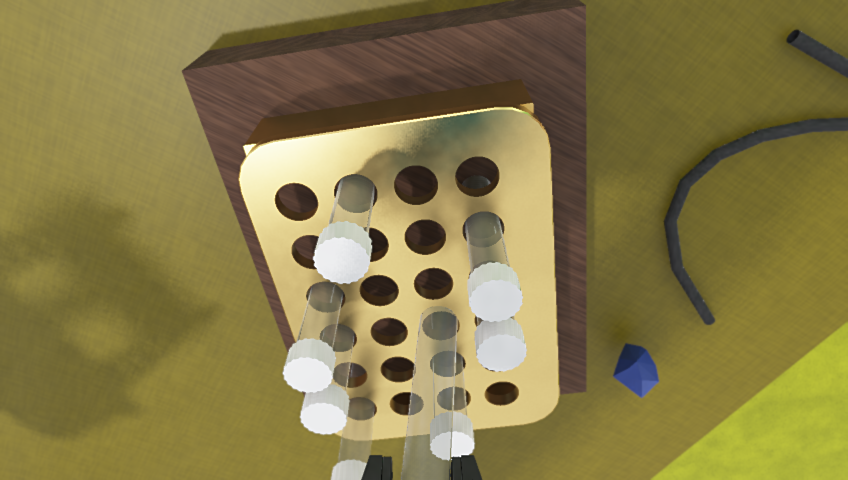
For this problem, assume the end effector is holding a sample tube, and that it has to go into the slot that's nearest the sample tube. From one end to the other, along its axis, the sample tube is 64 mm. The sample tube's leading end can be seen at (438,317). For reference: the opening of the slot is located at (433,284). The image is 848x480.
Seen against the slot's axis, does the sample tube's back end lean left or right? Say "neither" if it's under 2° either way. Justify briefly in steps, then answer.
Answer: Leading end at (438,317)
30 mm back along its center line: (431,405)
If it were straight, that would be at (441,396)
The difference has a component of 10.6 px left
At about 4.05 px/mm, that's 10.6 / 4.05 = 2.6 mm
Its back end leans asin(2.6 / 30) = 5° that way, so its leading end points right
Answer: Left
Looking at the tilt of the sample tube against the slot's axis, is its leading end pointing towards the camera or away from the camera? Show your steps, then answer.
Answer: If it were straight, the sample tube would be seen about 40° from end-on
It's seen about 46° from end-on
Its back end leans 46 - 40 = 6° away from the camera, so its leading end points towards the camera
Answer: Towards
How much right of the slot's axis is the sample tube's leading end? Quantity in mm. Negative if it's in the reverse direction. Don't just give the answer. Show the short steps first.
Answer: Leading end at (438,317), slot at (433,284)
Gap along the axis ≈ 22.7 mm
Pushed straight in, it lands at (437,272)
Its miss has a component of 3.9 px right
Scale that way ≈ 3.08 px/mm
Offset = 3.9 / 3.08 = 1.3 mm
Answer: 1.3
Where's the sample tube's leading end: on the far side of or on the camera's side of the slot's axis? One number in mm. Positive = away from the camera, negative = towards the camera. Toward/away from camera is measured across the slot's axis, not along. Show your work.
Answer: Leading end at (438,317), slot at (433,284)
Gap along the axis ≈ 22.7 mm
Pushed straight in, it lands at (437,272)
Its miss has a component of 11.1 px towards the camera
Scale that way ≈ 2.51 px/mm
Offset = 11.1 / 2.51 = 4.4 mm
Answer: -4.4
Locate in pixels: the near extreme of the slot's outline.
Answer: (432,267)
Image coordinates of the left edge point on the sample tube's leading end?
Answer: (421,317)
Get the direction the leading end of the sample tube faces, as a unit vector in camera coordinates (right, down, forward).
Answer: [0.08, -0.63, 0.77]
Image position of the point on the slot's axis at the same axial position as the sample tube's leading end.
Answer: (434,329)
